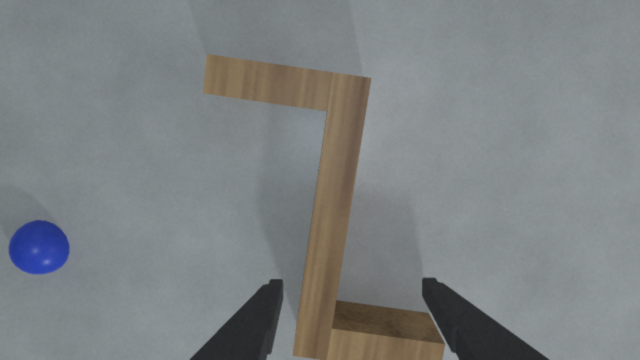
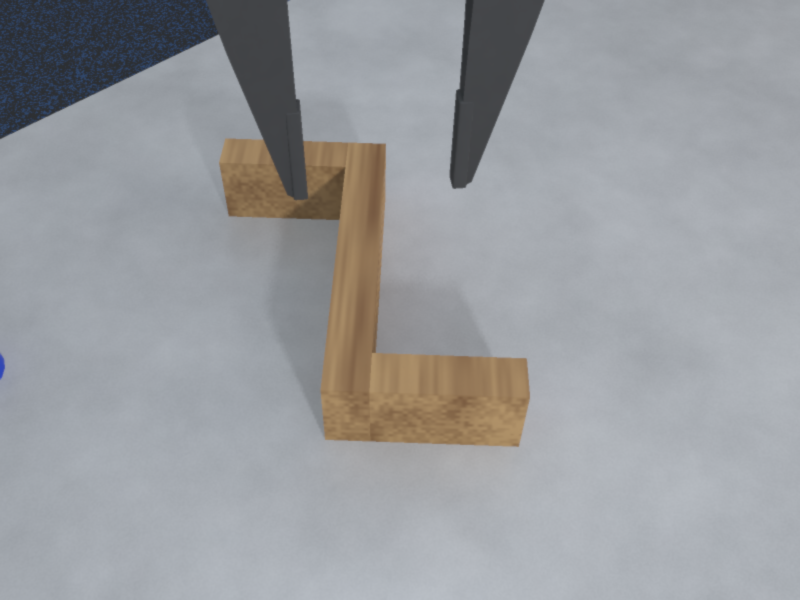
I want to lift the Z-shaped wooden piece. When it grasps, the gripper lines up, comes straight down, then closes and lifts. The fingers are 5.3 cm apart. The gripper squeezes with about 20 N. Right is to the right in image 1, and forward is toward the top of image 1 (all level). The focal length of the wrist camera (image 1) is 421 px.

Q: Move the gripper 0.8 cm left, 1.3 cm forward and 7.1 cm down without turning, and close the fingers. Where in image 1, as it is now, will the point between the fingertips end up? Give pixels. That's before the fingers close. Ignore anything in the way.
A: (329, 212)

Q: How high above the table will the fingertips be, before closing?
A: 0.8 cm

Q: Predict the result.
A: It's held firmly, and lifts cleanly.

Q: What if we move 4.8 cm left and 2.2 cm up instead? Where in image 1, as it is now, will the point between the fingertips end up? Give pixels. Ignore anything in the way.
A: (212, 314)

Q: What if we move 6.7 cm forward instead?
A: (354, 111)

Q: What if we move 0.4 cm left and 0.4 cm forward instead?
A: (341, 279)

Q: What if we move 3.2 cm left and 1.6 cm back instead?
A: (269, 325)

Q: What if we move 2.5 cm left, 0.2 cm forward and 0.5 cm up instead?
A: (285, 289)

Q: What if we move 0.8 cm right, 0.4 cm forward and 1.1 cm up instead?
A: (377, 289)

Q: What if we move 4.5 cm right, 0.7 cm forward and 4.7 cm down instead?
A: (437, 235)
